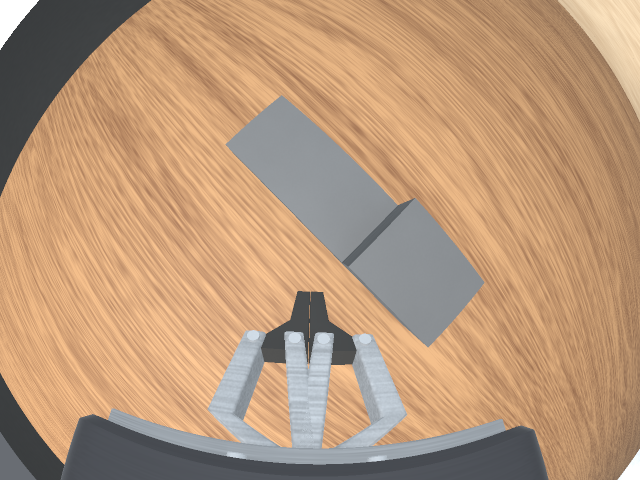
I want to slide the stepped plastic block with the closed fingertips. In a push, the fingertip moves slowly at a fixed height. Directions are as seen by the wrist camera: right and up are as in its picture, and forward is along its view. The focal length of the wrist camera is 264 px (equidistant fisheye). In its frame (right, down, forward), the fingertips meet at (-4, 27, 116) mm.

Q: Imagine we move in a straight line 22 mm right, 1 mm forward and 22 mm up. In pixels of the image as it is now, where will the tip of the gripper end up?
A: (360, 250)

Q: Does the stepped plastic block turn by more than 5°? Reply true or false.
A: false
